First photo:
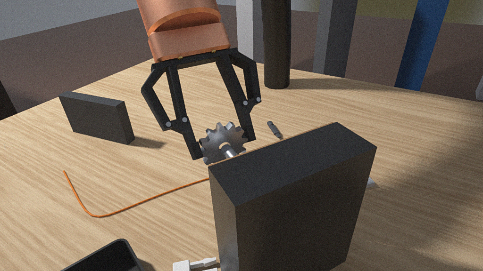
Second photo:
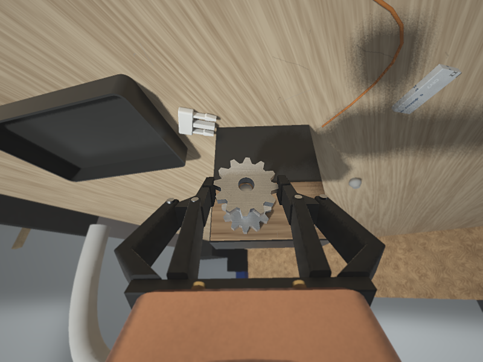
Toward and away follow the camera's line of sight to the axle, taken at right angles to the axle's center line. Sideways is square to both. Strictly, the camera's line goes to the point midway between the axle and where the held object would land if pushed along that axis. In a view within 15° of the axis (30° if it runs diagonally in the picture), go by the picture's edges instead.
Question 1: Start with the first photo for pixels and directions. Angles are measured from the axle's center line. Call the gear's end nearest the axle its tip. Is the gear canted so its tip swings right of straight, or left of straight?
Left
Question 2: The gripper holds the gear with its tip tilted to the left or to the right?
The tip is tilted to the left.
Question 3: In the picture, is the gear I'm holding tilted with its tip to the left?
Yes
